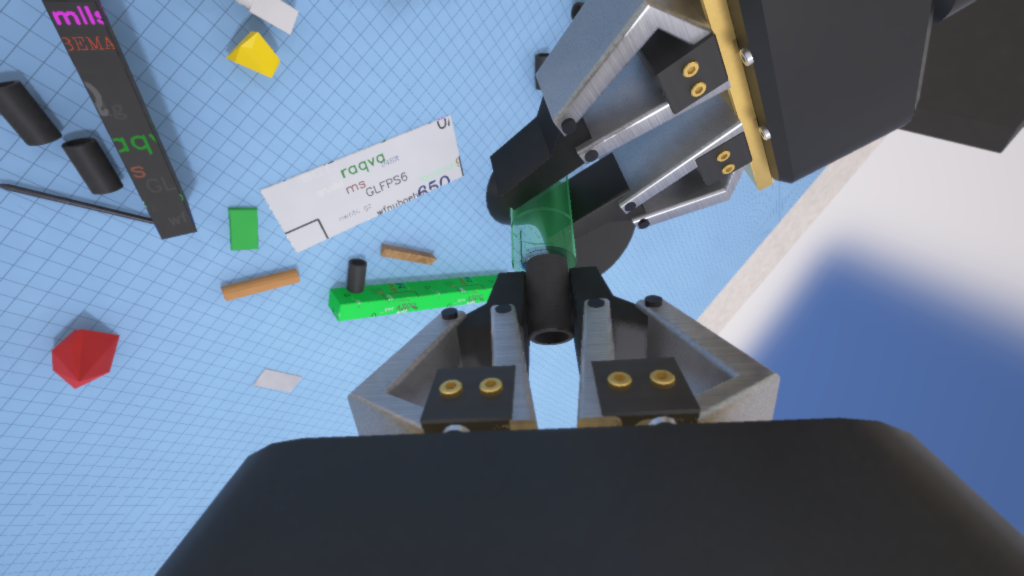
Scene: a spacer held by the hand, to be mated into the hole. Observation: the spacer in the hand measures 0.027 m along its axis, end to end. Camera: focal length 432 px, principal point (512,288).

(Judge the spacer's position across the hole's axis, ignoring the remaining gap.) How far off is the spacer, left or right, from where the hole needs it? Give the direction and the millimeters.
0.9 mm right

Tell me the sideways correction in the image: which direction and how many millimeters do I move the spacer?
Left, 0.9 mm

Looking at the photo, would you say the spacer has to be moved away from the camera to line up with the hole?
Yes

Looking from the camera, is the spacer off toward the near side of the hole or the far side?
Near side
